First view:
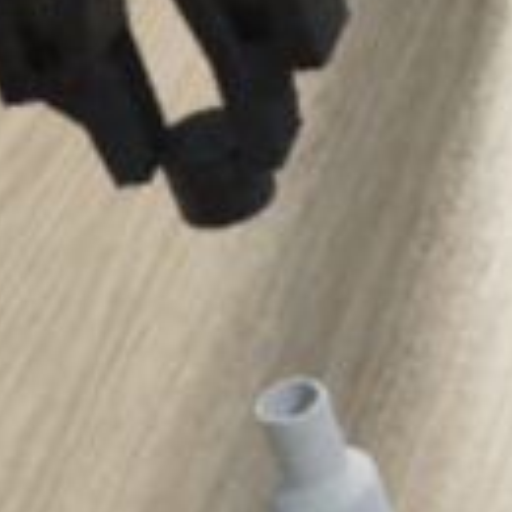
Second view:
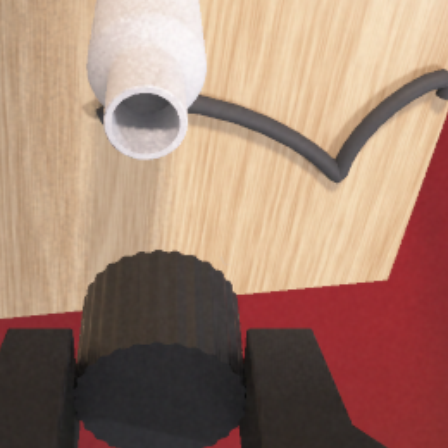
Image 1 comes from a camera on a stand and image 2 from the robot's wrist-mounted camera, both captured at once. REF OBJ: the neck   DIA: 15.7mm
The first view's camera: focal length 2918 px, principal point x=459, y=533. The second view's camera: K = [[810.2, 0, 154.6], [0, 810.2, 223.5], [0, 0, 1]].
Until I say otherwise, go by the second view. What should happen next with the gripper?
Swing the held lid's rear end 2.2° closer to the camera, pivoting on its leading end. Move the held lid 2.6 mm left. Then slide it straight on.
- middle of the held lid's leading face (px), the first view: x=229, y=199
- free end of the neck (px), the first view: x=289, y=400
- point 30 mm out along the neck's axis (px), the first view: x=248, y=285
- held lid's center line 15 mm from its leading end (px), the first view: x=205, y=139
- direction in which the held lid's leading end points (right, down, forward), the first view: [0.27, 0.73, 0.62]
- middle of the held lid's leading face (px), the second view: x=160, y=309
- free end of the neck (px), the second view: x=145, y=124
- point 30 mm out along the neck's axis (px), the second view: x=143, y=217
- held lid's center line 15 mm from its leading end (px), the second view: x=159, y=396
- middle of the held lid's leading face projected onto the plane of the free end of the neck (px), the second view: x=159, y=124
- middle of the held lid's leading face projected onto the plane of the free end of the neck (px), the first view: x=300, y=399

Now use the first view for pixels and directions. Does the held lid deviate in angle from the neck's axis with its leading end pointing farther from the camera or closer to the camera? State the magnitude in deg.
farther, 1.7°

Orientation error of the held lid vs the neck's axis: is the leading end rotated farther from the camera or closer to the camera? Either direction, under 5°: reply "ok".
ok
